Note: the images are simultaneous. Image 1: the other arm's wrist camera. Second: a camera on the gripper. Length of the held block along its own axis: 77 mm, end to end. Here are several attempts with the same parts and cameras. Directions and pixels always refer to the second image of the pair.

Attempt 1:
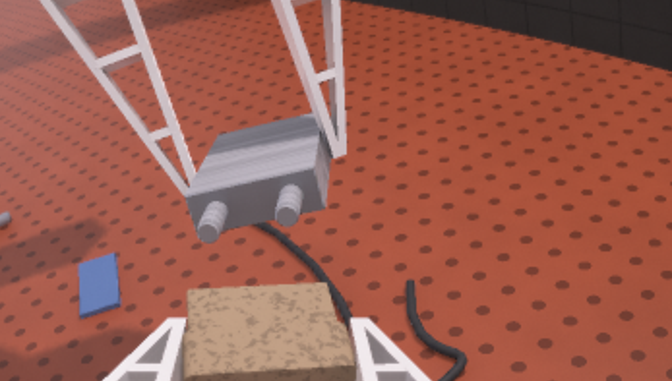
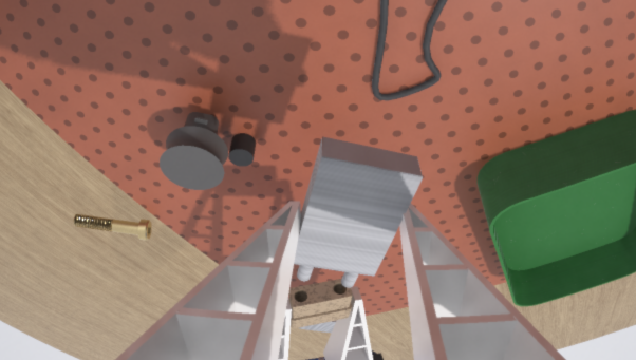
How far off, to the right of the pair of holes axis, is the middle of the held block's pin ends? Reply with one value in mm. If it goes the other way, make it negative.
+1.7

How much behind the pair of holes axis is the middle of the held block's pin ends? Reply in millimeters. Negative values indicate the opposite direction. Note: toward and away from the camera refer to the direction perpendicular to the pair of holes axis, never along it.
-5.3

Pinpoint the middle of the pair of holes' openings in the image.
(320, 292)

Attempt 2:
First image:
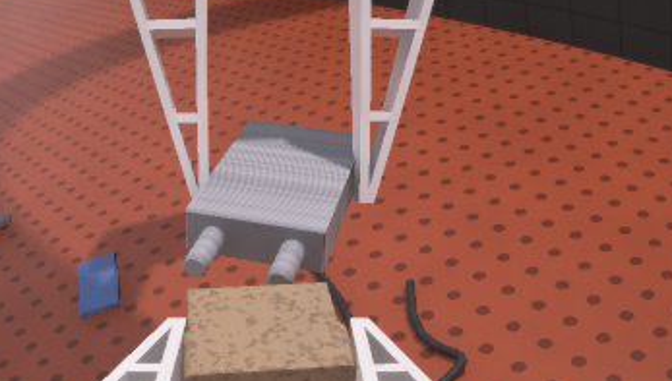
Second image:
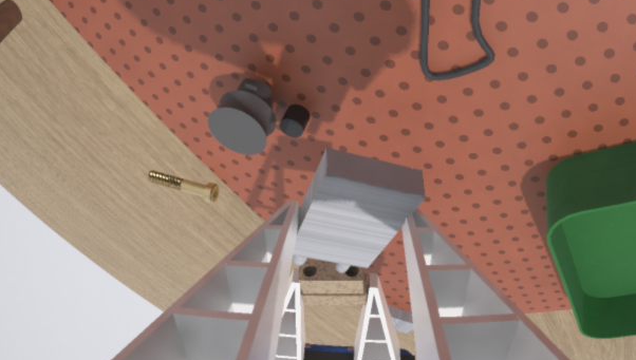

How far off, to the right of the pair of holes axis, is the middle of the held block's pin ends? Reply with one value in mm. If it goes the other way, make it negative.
-4.7

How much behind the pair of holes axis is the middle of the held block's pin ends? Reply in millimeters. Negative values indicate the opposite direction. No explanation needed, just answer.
-0.4

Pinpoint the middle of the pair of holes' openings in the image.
(330, 270)
